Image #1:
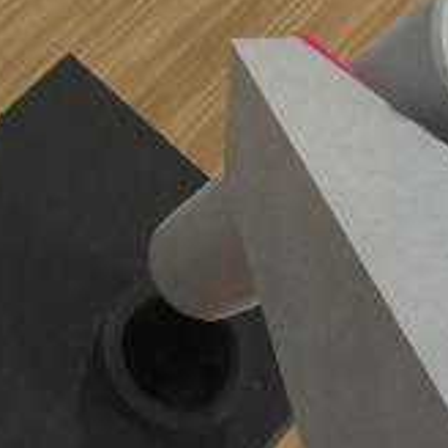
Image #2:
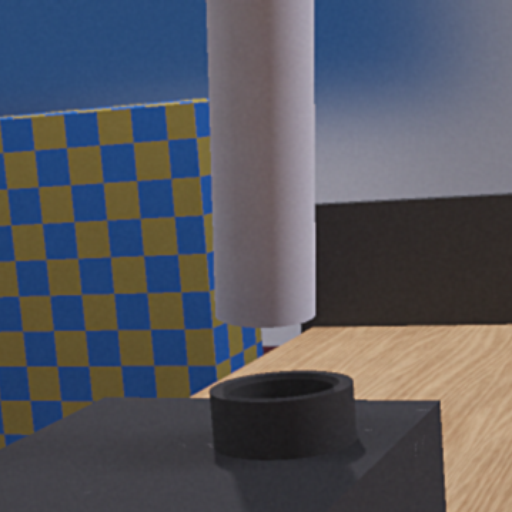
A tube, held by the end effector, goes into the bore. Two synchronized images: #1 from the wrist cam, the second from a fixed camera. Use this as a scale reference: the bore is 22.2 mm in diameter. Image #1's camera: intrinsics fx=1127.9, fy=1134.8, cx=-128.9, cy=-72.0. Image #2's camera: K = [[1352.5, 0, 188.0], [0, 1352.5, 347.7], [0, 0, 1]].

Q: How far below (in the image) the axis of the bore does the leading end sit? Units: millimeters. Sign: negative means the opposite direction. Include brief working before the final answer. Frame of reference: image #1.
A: Leading end at (204, 262), bore at (178, 349)
Gap along the axis ≈ 13.1 mm
Pushed straight in, it lands at (190, 279)
Its miss has a component of 70.0 px up in the image
Scale that way ≈ 5.09 px/mm
Offset = 70.0 / 5.09 = 13.8 mm
=> -13.8

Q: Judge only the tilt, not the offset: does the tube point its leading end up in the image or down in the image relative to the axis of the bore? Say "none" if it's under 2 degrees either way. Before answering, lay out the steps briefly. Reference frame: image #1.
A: Leading end at (204, 262)
50 mm back along its center line: (279, 216)
If it were straight, that would be at (273, 174)
The difference has a component of 41.9 px down in the image
At about 6.25 px/mm, that's 41.9 / 6.25 = 6.7 mm
Its back end leans asin(6.7 / 50) = 8° that way, so its leading end points up in the image
=> Up
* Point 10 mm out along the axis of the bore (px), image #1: (188, 338)
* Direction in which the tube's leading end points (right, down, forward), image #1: [0.03, 0.41, 0.91]
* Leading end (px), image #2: (265, 313)
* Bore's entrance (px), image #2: (280, 385)
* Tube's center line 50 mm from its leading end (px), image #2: (261, 80)
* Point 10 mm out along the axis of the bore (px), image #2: (277, 338)
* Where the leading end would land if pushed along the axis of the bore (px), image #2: (269, 372)
